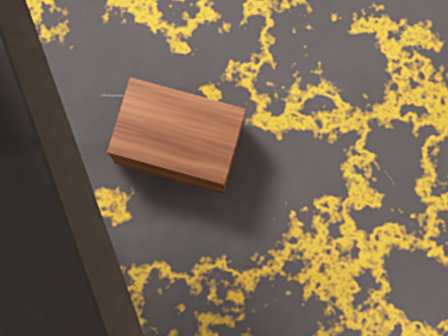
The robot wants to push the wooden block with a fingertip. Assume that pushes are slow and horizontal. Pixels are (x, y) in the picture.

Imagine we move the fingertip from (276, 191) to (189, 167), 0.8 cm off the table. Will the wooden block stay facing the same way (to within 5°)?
No
